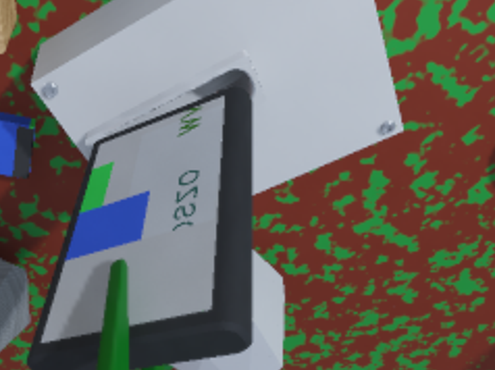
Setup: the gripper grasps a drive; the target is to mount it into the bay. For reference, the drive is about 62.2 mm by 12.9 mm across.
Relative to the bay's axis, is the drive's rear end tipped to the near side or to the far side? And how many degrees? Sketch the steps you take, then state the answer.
Tip at (168, 127)
50 mm back along its center line: (151, 225)
If it were straight, that would be at (179, 215)
The difference has a component of 8.0 px to the far side
At about 2.56 px/mm, that's 8.0 / 2.56 = 3.1 mm
Its rear end leans asin(3.1 / 50) = 4° that way, so its tip points to the near side
Answer: 4° to the far side

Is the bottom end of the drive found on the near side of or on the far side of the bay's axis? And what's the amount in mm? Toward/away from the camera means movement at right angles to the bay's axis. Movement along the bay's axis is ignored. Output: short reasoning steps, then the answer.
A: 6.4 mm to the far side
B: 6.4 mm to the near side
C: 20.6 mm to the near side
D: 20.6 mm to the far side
Tip at (168, 127), bay at (173, 121)
Gap along the axis ≈ 14.6 mm
Pushed straight in, it lands at (165, 107)
Its miss has a component of 15.0 px to the near side
Scale that way ≈ 2.34 px/mm
Offset = 15.0 / 2.34 = 6.4 mm
Answer: B

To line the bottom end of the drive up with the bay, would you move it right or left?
right

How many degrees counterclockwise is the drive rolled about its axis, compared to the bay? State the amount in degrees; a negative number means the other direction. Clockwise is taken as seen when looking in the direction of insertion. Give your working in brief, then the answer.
Across its tip, its midline runs from (100, 153) to (247, 97)
Matched to the bay, that would run from (100, 153) to (247, 97)
So it's rolled about 0°
Answer: 0

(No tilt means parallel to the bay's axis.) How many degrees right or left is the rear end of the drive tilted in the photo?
10° left.

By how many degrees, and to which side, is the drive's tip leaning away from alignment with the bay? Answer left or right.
10 degrees, right
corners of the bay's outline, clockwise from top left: (92, 142), (243, 64), (258, 98), (112, 170)
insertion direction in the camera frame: [-0.02, -0.71, 0.71]
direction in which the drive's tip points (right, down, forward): [0.14, -0.76, 0.63]
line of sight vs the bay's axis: 30°
